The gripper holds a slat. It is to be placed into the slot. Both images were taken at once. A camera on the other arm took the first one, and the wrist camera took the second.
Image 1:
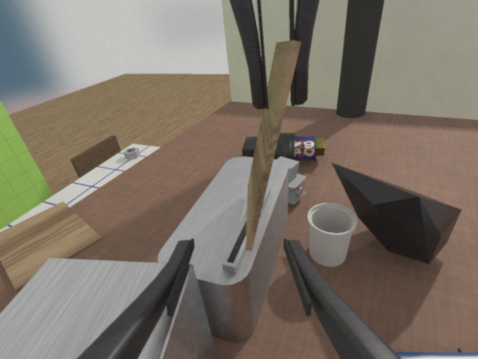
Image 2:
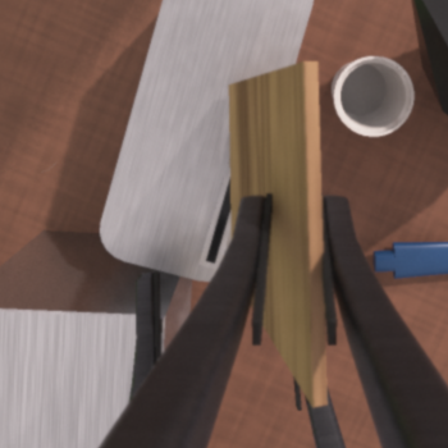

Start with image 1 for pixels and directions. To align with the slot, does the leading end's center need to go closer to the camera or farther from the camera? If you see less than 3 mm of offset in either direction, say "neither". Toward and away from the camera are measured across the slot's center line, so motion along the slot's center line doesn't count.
neither
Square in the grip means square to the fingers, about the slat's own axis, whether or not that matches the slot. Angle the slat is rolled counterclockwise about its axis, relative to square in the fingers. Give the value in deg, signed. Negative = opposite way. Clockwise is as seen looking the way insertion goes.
2
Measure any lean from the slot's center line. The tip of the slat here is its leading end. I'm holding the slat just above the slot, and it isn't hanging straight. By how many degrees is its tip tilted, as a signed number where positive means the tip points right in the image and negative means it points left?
-14°
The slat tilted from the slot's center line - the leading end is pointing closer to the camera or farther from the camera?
Closer
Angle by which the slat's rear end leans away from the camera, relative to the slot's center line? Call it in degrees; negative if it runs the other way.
6
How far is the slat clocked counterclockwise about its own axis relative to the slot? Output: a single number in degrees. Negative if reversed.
17
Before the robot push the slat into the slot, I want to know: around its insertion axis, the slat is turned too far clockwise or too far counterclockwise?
Too far counterclockwise
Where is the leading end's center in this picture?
(249, 212)
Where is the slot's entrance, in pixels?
(250, 218)
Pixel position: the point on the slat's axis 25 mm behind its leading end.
(258, 169)
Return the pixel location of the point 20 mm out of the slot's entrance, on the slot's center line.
(247, 188)
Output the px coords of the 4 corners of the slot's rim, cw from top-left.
(262, 186), (267, 187), (233, 263), (226, 261)
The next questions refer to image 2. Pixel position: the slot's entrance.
(235, 175)
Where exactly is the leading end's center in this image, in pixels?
(234, 178)
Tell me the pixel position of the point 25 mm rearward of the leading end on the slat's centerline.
(250, 188)
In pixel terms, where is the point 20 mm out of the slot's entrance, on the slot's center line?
(231, 192)
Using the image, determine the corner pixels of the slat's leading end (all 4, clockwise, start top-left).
(228, 84), (236, 84), (240, 273), (231, 274)
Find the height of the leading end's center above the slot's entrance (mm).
4.2
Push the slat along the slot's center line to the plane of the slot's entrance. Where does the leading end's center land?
(235, 175)
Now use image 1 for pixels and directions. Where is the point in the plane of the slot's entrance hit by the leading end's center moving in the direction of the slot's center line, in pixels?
(249, 218)
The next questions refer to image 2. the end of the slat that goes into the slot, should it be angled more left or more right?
right
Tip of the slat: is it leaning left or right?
Left.
